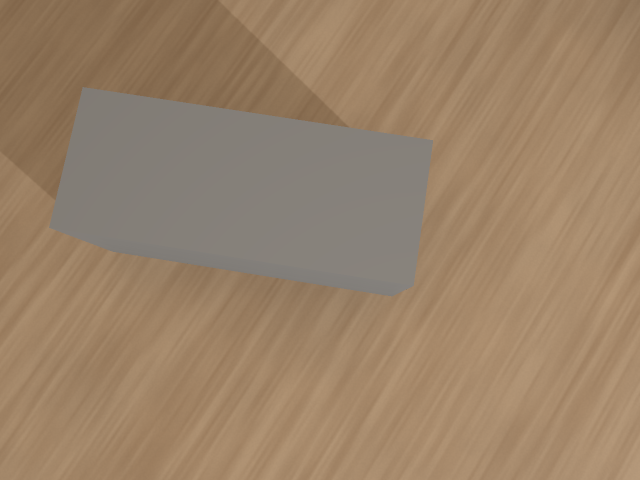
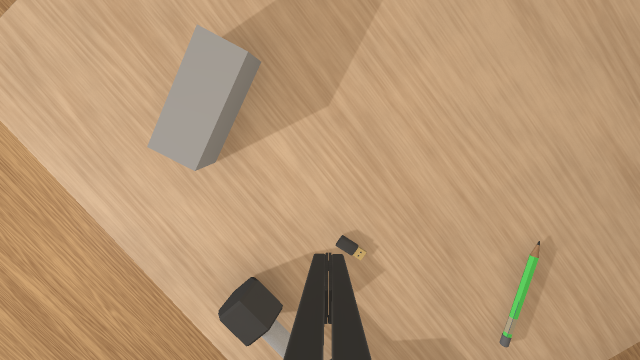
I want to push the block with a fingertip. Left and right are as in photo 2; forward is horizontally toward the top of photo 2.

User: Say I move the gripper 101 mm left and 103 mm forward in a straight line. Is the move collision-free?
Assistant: Yes
